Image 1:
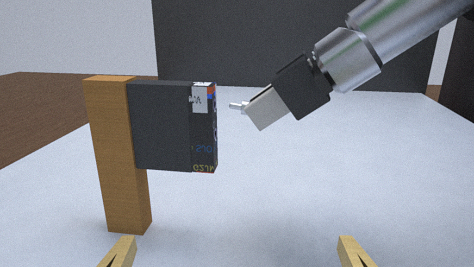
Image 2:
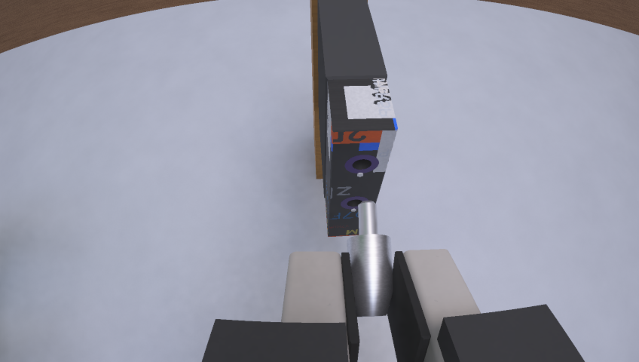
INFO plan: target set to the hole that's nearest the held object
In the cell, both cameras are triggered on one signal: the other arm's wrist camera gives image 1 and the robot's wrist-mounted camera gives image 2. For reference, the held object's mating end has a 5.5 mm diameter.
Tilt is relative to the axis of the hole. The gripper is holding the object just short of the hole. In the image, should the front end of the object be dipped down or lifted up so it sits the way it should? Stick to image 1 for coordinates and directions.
down
